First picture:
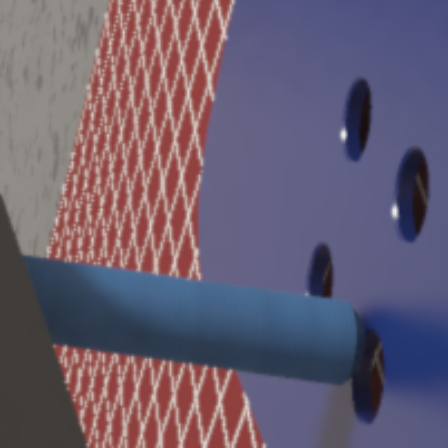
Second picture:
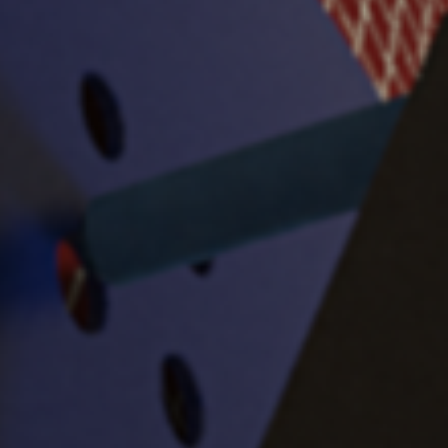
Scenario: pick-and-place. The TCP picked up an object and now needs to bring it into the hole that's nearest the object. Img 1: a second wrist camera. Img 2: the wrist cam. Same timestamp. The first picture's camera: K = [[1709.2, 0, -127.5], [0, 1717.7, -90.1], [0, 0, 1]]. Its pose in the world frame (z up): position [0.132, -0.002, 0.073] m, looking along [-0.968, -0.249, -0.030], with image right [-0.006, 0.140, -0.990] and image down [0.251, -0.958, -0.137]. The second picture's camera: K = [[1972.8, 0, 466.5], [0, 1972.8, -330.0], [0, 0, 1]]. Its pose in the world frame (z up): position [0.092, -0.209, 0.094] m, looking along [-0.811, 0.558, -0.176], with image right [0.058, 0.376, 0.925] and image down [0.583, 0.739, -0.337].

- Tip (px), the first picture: (355, 344)
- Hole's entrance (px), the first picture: (367, 376)
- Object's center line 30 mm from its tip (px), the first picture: (67, 303)
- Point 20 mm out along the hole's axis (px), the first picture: (171, 350)
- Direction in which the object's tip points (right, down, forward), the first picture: [0.99, 0.14, 0.02]
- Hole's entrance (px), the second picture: (83, 283)
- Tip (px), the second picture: (94, 245)
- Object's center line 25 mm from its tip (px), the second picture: (342, 164)
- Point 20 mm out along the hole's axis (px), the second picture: (284, 219)
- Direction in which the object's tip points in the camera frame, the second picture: [-0.93, 0.34, 0.16]
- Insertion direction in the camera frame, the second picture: [-0.92, 0.34, 0.18]
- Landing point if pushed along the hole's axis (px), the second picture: (93, 246)
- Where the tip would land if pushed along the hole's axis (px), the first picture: (356, 345)

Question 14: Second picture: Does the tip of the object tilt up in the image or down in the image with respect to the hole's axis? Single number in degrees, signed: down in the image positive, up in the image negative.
0

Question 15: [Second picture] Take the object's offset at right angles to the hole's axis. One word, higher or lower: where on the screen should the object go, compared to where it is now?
lower

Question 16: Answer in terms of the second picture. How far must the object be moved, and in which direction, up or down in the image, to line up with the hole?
2.9 mm down

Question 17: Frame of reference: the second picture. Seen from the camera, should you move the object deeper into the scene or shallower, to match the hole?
Shallower

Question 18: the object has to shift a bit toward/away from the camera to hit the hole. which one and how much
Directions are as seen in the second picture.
toward, 3.8 mm

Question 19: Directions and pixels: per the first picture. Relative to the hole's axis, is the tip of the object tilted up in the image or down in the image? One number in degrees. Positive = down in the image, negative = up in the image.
1
